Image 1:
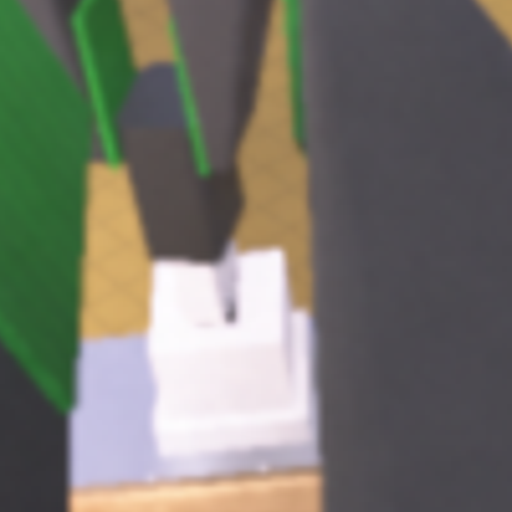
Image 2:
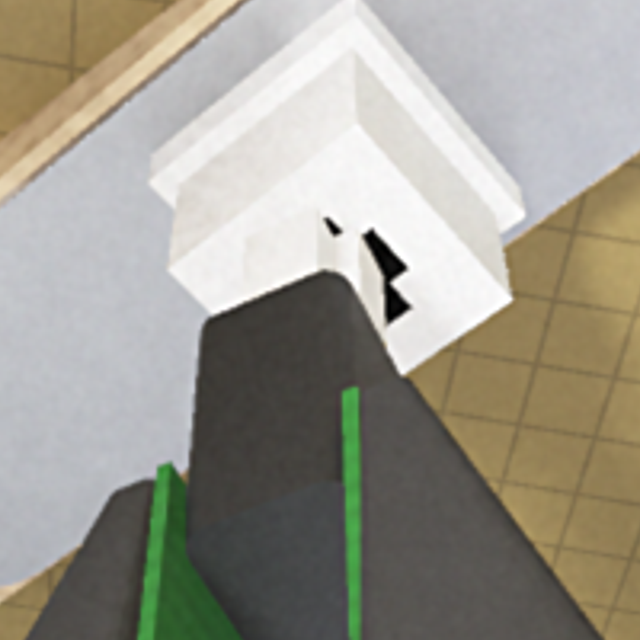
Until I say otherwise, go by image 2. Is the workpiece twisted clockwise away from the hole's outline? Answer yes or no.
Yes
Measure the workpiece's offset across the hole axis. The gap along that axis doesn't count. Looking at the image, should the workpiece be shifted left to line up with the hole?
No
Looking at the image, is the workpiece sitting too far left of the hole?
Yes
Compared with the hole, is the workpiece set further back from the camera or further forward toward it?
Further forward
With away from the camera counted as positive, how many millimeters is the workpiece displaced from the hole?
-3.1 mm
